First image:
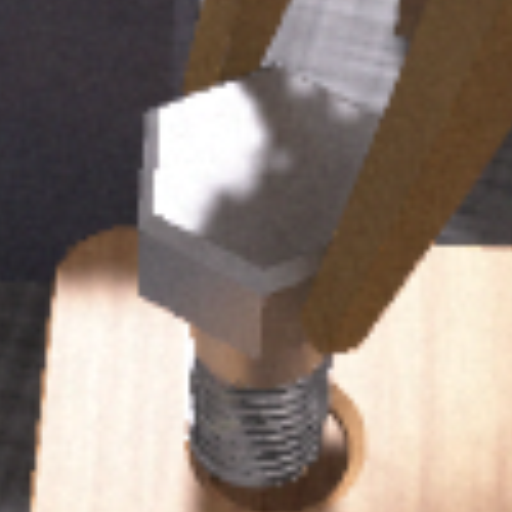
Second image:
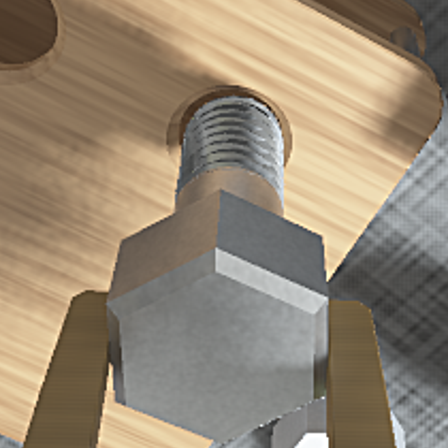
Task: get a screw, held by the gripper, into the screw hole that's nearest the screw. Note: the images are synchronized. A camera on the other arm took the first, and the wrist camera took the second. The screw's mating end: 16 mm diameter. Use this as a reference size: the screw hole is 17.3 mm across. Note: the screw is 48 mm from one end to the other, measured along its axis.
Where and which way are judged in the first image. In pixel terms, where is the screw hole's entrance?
[275, 440]

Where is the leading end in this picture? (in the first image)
[255, 432]

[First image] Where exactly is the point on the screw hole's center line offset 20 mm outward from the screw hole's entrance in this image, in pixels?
[282, 347]

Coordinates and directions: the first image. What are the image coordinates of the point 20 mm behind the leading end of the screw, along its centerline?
[261, 331]

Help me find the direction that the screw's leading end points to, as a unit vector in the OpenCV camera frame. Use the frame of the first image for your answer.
[-0.01, 0.52, 0.85]

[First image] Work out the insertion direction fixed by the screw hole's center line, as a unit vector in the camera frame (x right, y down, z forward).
[-0.01, 0.48, 0.87]

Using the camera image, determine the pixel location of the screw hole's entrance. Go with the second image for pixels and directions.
[229, 141]

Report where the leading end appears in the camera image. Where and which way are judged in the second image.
[234, 136]

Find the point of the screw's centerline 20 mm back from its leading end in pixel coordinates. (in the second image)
[228, 211]

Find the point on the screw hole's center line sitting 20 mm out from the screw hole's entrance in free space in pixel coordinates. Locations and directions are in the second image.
[218, 213]

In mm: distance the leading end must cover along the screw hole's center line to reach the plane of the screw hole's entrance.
2.1 mm

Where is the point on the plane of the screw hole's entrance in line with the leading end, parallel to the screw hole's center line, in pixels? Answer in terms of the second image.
[235, 129]

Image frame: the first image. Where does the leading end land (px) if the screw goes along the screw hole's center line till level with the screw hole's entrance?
[255, 441]

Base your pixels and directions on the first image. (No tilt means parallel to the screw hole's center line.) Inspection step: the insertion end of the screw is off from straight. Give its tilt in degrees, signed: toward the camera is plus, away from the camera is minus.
2°

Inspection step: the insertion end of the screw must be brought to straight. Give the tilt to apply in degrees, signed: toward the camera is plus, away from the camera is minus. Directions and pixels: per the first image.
-2°

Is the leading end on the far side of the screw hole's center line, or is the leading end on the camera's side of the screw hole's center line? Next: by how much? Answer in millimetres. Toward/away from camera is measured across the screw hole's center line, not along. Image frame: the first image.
0.3 mm to the camera's side
